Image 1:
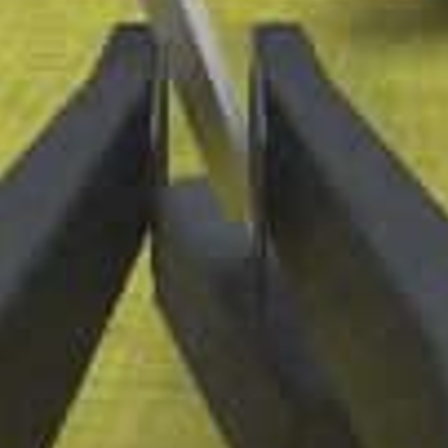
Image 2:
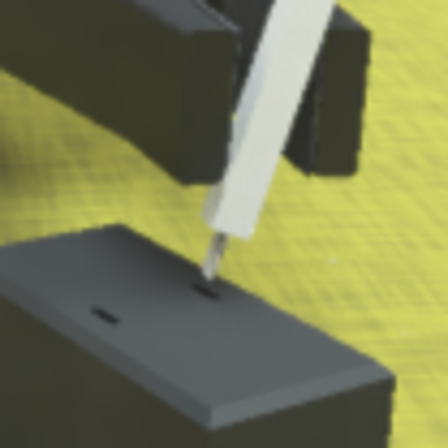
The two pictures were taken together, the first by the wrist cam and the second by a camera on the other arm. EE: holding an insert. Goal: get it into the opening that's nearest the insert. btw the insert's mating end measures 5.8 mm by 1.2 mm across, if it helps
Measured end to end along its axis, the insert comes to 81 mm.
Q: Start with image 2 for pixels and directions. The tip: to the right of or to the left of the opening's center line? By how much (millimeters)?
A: Right, 0.1 mm

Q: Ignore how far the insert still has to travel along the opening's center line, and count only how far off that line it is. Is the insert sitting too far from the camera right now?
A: No

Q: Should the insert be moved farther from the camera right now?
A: Yes

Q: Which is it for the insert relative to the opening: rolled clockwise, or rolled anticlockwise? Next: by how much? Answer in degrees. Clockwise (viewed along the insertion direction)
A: Can't tell exactly from this view: probably between 42 degrees clockwise and 8 degrees anticlockwise. I'd look again from closer, or from another side.

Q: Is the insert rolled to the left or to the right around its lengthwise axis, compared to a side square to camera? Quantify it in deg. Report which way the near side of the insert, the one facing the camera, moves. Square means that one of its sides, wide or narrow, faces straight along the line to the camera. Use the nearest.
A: Unclear from this view: probably between 19 degrees left and 34 degrees right. I'd look again from closer, or from another side.

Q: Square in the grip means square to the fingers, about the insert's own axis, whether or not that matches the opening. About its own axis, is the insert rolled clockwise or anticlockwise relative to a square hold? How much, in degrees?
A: Unclear from this view: probably between 16 degrees clockwise and 34 degrees anticlockwise. A closer look or another angle would help.

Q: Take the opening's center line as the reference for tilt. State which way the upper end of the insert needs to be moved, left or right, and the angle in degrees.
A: Left, 16 degrees

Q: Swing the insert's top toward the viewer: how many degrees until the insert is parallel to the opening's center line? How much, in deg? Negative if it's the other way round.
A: 10
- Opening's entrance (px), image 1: (258, 264)
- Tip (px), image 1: (261, 239)
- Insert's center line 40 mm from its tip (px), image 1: (183, 30)
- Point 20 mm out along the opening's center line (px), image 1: (260, 155)
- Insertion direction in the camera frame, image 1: [-0.01, 0.92, 0.40]
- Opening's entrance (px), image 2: (206, 292)
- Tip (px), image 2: (207, 274)
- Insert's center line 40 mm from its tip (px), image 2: (296, 23)
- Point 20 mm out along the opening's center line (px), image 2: (213, 167)
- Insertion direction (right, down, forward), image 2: [-0.06, 0.94, 0.33]
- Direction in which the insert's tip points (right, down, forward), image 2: [-0.33, 0.93, 0.15]
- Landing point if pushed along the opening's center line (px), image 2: (206, 297)
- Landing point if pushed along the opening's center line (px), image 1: (261, 258)

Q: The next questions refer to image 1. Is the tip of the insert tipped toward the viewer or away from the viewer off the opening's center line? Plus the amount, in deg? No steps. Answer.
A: Away, 5 degrees

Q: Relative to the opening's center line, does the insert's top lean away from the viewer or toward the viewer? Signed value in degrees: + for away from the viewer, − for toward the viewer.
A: -5

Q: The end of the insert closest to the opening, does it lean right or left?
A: It leans right.

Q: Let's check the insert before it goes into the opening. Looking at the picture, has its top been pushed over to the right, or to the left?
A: Left
